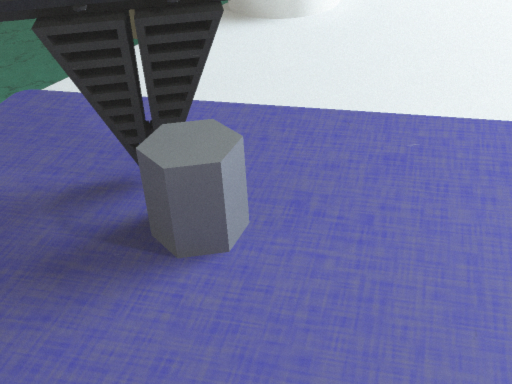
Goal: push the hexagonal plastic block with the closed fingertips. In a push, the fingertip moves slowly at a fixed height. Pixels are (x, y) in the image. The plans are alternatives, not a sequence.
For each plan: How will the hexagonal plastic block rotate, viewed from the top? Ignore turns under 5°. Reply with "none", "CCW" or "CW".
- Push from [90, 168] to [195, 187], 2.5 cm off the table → CCW
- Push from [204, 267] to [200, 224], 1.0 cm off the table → none
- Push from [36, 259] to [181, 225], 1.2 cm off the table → CCW
